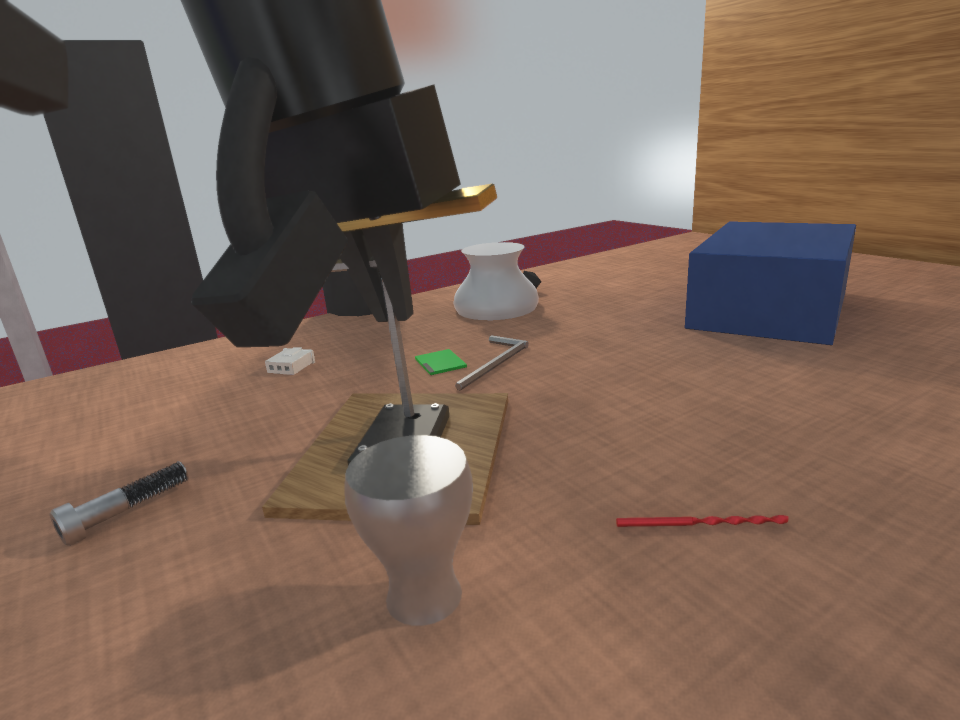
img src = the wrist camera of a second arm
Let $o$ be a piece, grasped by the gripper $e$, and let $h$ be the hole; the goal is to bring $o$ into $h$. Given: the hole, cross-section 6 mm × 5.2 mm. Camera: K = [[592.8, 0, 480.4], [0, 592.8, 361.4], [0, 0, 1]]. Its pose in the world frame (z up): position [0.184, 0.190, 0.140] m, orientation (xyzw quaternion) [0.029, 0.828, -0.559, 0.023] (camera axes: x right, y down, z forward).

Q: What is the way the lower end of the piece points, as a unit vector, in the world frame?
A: [-0.04, 0.01, -1.00]
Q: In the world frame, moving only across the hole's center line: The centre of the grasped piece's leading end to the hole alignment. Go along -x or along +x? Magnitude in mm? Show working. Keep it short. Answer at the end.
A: Move right ≈ 2.2 mm, along [-0.99, -0.14, 0.00]
Move to the far side ≈ 0.3 mm, along [0.14, -0.99, 0.00]
x: 2.2 × -0.99 + 0.3 × 0.14 = -2.1 mm
Answer: -x, 2.1 mm
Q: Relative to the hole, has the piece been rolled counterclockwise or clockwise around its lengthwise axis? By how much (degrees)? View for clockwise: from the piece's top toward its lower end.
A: Unclear from this view: probably between 6 degrees clockwise and 37 degrees counterclockwise. A closer look or another angle would help.
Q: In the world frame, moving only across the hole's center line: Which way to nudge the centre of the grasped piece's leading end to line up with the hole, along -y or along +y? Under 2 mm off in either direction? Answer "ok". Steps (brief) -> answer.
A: Move right ≈ 2.2 mm, along [-0.99, -0.14, 0.00]
Move to the far side ≈ 0.3 mm, along [0.14, -0.99, 0.00]
y: 2.2 × -0.14 + 0.3 × -0.99 = -0.6 mm
Answer: ok
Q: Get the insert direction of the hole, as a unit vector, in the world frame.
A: [0.00, 0.00, -1.00]
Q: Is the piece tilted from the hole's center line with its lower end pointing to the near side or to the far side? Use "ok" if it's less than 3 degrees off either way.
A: ok
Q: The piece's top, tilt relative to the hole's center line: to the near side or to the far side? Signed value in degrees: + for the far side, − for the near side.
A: 1
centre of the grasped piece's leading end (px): (409, 415)
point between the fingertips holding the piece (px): (395, 319)
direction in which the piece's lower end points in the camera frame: [0.11, 0.92, 0.37]
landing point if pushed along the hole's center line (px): (409, 416)
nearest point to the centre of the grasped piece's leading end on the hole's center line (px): (413, 414)
